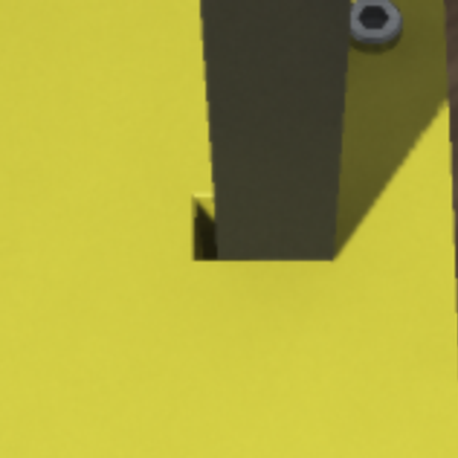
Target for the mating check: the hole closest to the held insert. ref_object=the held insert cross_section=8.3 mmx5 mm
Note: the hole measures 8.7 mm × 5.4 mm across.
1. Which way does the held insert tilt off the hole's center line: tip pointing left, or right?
left
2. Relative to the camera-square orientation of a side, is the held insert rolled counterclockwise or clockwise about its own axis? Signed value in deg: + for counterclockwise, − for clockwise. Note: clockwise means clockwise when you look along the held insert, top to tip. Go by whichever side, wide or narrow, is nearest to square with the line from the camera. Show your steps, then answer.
Across its tip, its midline runs from [218, 227] to [333, 230]
Square to the camera, that would run from [218, 228] to [333, 229]
So it's rolled about 1° clockwise
So: -1
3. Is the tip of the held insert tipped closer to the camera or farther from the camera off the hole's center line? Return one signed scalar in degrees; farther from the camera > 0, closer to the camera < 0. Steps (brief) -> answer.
If it were straight, the held insert would be seen about 35° from end-on
It's seen about 31° from end-on
Its top leans 35 - 31 = 4° closer to the camera, so its tip points farther from the camera
So: 4
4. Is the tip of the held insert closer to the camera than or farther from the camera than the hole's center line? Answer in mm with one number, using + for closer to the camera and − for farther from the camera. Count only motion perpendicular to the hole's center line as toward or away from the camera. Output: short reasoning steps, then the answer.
Tip at [276, 229], hole at [254, 226]
Gap along the axis ≈ 0.5 mm
Pushed straight in, it lands at [276, 233]
Its miss has a component of 8.1 px closer to the camera
Scale that way ≈ 11.77 px/mm
Offset = 8.1 / 11.77 = 0.7 mm
So: 0.7
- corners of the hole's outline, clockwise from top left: [195, 195], [313, 194], [314, 257], [193, 258]
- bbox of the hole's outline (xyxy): [193, 194, 314, 258]
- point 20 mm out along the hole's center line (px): [238, 26]
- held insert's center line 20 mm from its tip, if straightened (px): [264, 28]
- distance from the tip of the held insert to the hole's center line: 1.7 mm
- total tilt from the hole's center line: 5 deg
